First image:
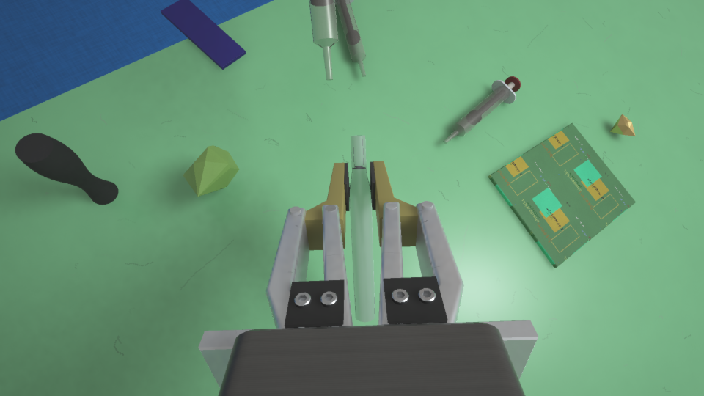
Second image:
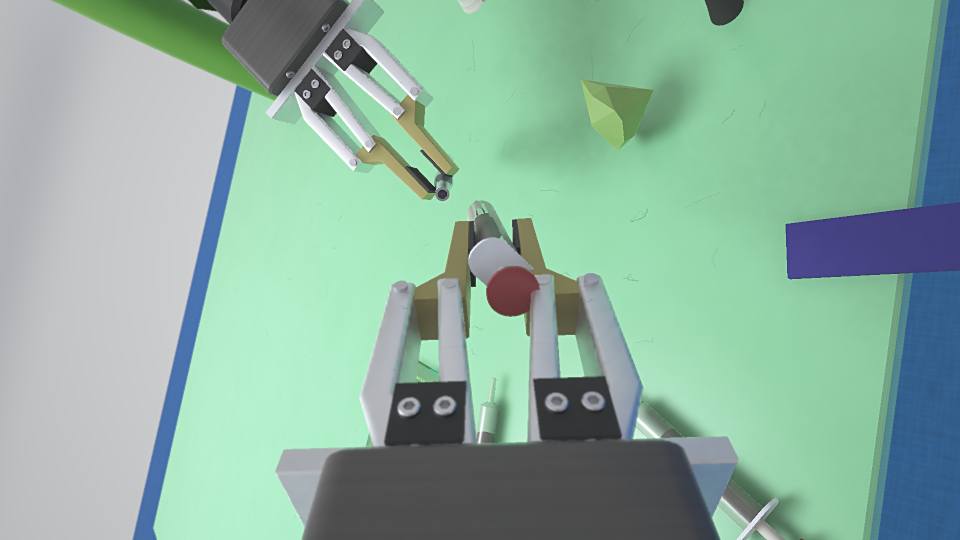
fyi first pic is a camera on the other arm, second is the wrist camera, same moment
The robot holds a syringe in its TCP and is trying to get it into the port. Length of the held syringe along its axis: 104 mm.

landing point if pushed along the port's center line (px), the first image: (332, 135)
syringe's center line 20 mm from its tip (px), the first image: (325, 40)
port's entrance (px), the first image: (357, 135)

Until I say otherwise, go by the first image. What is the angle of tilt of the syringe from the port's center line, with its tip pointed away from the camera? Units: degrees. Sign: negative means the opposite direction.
-3

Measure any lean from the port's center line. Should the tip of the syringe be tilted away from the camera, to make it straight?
Yes
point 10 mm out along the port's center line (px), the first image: (356, 116)

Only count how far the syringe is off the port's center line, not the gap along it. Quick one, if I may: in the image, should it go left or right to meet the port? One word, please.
right

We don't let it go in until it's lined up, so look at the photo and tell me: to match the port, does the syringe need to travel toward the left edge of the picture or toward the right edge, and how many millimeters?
Toward the right edge, 14 mm
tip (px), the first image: (329, 79)

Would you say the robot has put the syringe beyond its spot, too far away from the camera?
Yes
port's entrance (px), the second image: (442, 194)
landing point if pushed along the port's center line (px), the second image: (474, 190)
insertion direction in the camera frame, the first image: [0.05, 0.97, 0.25]
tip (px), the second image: (476, 203)
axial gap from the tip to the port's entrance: 0.030 m

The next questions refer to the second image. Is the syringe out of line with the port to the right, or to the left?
right

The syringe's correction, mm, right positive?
-18 mm
